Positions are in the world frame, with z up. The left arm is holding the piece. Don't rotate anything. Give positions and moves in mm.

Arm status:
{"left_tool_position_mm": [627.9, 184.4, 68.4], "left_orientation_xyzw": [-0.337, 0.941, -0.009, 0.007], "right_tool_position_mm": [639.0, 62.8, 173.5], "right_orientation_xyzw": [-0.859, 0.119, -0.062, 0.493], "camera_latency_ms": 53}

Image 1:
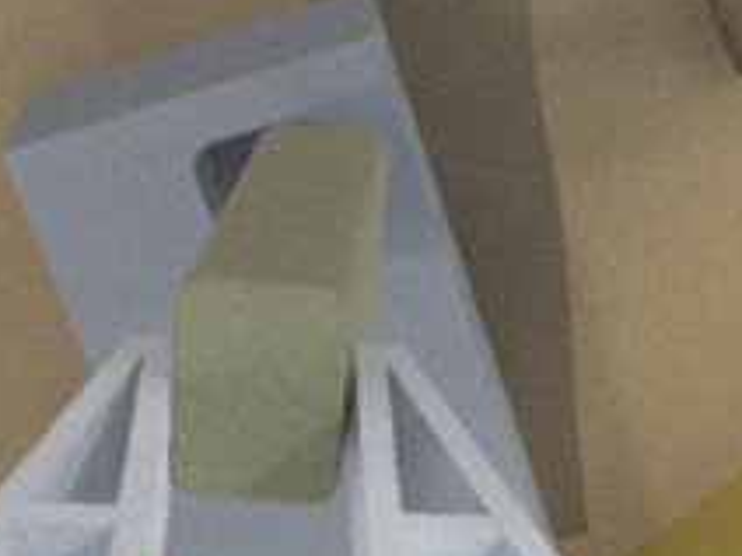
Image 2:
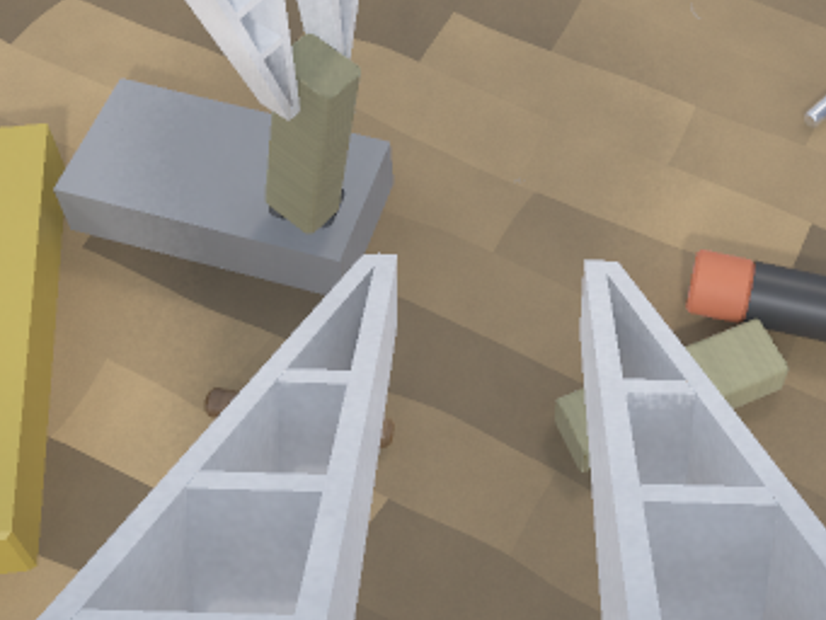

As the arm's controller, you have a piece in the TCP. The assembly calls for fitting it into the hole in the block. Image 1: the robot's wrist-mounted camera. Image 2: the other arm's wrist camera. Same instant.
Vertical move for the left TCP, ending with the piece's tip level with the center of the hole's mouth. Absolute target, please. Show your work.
Now at [627.9, 184.4, 68.4]
Move by [0.0, 0.0, -6.3]
x: 627.9 + 0.0 = 627.9
y: 184.4 + 0.0 = 184.4
z: 68.4 - 6.3 = 62.1
Answer: [627.9, 184.4, 62.1]
